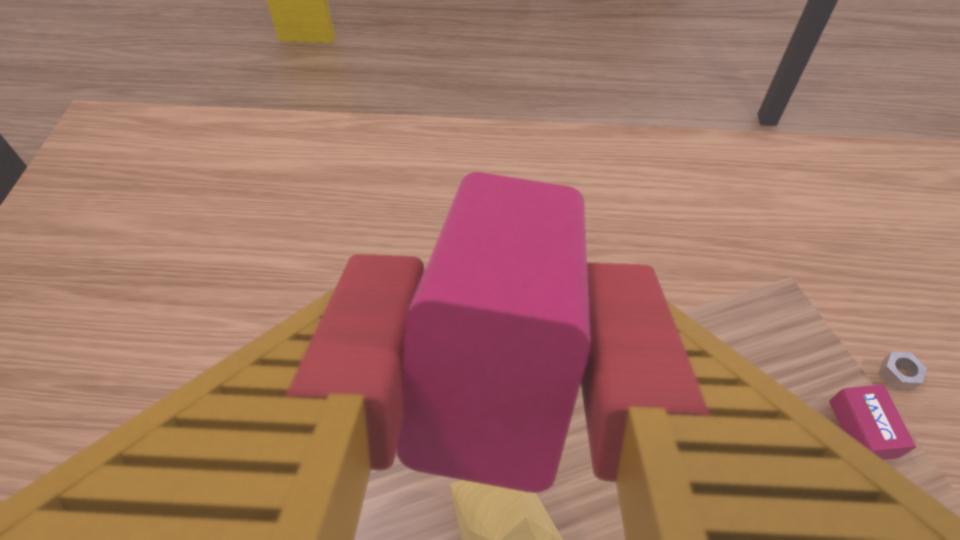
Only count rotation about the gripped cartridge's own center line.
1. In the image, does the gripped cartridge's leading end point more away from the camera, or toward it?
Away
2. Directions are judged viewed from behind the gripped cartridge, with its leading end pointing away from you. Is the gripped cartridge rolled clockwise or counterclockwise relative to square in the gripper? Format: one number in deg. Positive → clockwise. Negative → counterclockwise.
6
